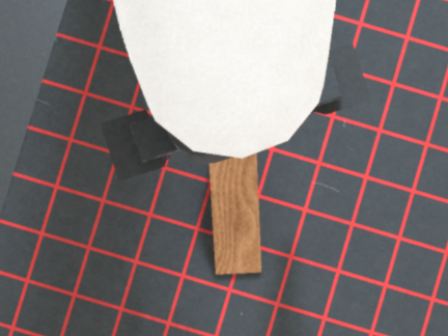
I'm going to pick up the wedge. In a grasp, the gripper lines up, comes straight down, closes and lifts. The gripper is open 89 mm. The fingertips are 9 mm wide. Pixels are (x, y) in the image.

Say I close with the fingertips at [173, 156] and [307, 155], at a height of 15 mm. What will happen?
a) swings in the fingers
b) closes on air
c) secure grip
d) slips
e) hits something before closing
c
